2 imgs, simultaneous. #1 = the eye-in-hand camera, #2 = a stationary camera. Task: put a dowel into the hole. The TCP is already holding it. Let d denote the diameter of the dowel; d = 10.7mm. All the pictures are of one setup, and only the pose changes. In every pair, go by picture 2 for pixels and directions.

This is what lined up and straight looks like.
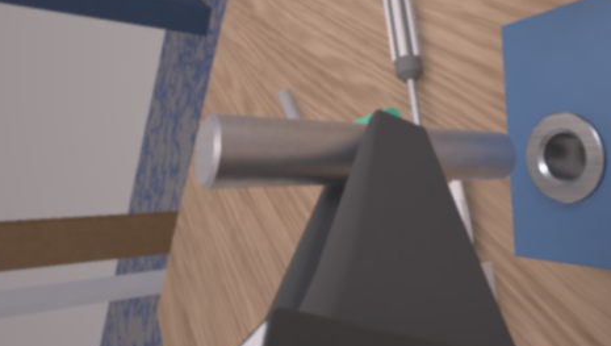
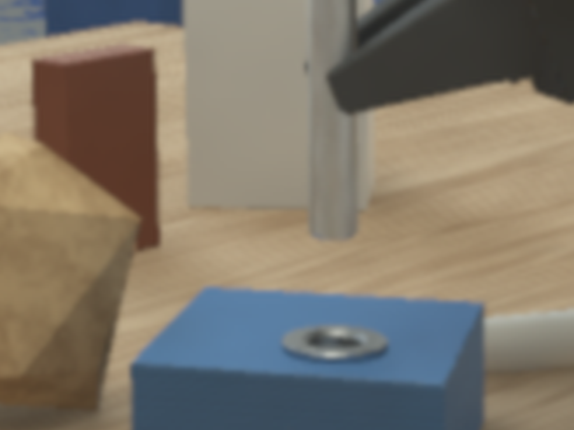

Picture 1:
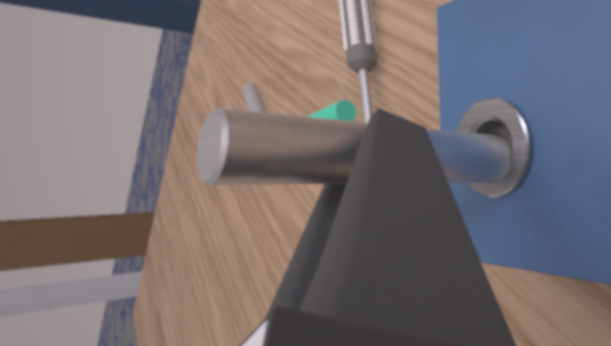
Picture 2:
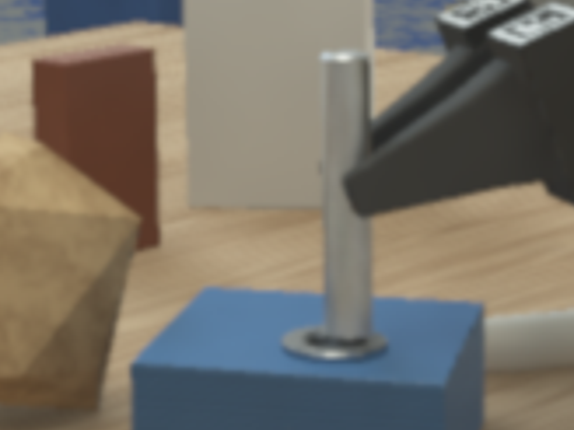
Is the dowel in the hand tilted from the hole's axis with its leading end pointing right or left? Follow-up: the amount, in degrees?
0°
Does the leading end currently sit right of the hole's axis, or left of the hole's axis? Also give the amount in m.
Right, 0.003 m
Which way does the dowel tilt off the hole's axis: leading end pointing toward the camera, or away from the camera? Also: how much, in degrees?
Toward, 3°
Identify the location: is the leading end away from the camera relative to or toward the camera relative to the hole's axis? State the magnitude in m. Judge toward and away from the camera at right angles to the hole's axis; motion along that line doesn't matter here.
Away, 0.001 m
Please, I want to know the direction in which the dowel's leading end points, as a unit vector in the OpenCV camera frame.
[0.04, 0.99, 0.13]

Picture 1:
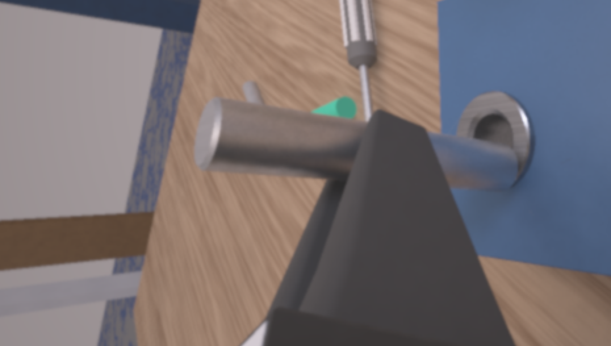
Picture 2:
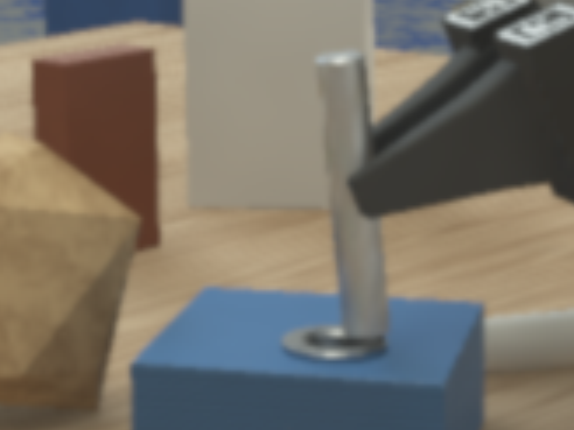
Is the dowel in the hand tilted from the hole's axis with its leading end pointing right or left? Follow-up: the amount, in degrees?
Right, 5°
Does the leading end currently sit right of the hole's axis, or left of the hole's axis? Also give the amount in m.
Right, 0.007 m
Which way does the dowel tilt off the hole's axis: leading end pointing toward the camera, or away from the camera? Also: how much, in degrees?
0°
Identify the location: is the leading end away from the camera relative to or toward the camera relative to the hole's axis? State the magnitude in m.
Away, 0.003 m
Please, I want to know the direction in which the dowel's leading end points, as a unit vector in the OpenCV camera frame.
[0.13, 0.98, 0.17]
